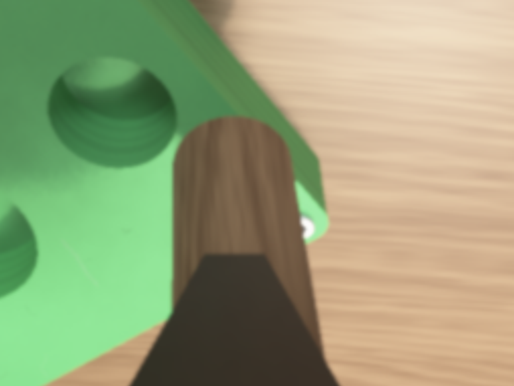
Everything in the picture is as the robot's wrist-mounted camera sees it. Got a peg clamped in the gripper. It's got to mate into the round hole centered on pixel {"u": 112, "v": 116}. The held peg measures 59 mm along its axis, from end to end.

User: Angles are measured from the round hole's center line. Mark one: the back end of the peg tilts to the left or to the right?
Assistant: right

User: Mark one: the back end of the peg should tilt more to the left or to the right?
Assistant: left

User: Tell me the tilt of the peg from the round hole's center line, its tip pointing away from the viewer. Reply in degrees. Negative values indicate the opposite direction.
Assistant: 1

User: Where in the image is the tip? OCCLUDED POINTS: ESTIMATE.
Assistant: [231, 161]

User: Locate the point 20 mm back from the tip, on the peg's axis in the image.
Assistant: [237, 239]

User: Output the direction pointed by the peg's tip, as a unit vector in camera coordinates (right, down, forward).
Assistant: [-0.05, -0.73, 0.68]

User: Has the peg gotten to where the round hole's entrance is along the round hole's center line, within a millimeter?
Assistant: No

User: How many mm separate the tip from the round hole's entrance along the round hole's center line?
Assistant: 10.7 mm

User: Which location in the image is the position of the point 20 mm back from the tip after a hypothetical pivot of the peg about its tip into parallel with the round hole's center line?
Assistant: [233, 242]

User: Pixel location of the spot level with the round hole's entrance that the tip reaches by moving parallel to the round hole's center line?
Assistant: [230, 125]

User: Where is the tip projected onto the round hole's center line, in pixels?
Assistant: [107, 153]
